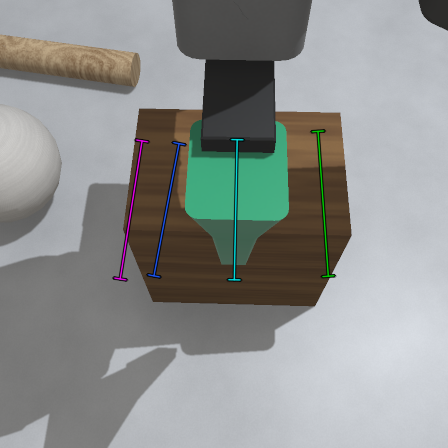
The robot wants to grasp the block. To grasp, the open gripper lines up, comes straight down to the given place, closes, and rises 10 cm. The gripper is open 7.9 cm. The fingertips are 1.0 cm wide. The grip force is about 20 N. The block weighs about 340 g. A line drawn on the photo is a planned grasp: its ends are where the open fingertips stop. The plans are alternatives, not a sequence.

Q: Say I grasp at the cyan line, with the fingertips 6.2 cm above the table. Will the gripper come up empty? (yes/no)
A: no

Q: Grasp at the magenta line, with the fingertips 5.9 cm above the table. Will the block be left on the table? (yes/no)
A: yes

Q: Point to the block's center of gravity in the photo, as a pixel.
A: (236, 217)
